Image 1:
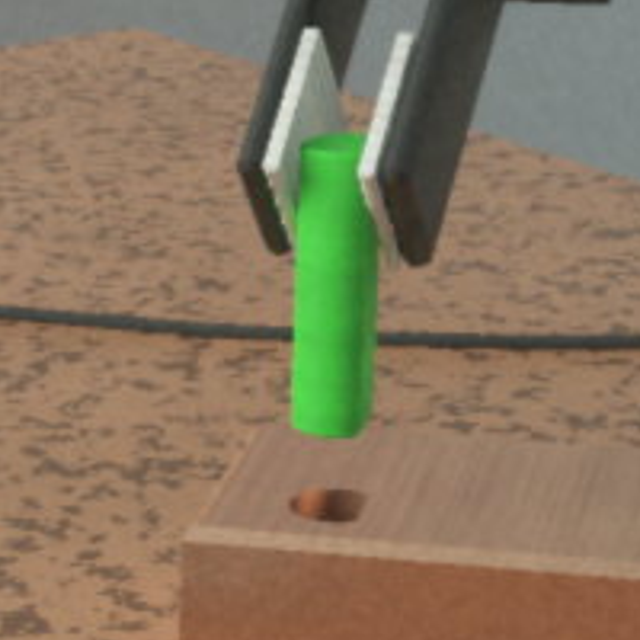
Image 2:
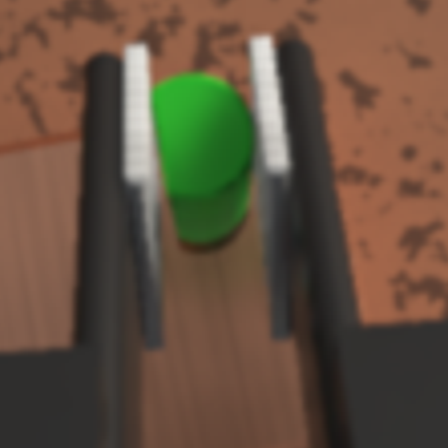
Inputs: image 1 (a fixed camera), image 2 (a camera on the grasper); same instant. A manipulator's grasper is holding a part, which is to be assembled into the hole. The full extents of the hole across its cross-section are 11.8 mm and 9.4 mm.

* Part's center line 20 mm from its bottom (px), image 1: (345, 265)
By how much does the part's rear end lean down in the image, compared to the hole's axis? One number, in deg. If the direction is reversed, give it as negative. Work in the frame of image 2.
0
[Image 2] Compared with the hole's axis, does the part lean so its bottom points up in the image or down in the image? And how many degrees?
0°
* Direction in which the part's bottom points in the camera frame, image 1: [0.04, 0.89, 0.45]
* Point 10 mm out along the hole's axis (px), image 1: (339, 429)
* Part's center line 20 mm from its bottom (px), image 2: (195, 162)
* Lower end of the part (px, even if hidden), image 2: (198, 191)
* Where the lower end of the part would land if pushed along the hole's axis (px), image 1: (336, 505)
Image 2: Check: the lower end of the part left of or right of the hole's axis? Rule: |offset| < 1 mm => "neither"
neither
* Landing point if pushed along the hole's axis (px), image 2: (200, 205)
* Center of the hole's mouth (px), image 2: (199, 205)
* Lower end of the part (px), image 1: (339, 424)
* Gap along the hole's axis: 11 mm
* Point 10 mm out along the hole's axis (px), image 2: (198, 193)
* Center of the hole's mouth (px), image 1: (336, 505)
